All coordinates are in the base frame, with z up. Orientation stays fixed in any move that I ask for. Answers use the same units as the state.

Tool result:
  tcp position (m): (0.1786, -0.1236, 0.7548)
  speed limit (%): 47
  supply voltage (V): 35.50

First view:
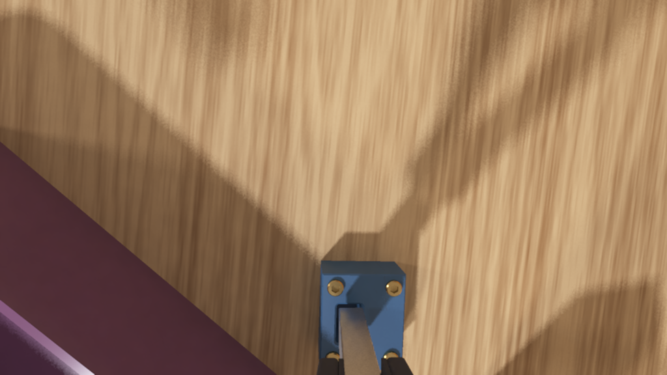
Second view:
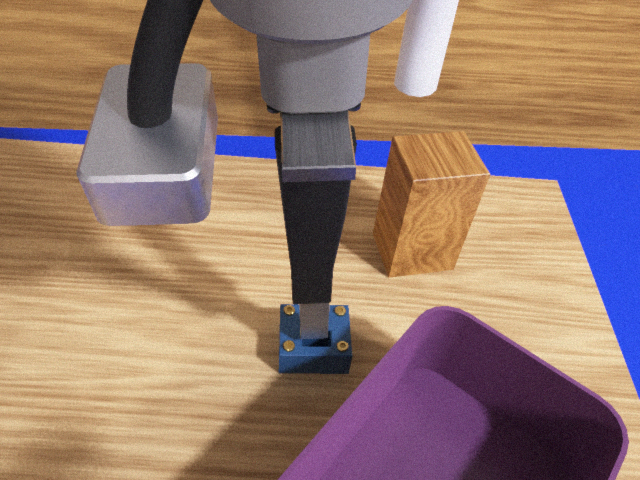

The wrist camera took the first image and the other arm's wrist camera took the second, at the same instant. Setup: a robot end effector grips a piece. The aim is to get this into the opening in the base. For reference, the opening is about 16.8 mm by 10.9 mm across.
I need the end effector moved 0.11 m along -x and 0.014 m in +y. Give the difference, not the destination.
(-0.1100, 0.0140, 0.0000)
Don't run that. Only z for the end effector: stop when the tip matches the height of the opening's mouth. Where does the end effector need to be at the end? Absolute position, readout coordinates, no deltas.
(0.1786, -0.1236, 0.7481)
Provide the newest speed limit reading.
47%
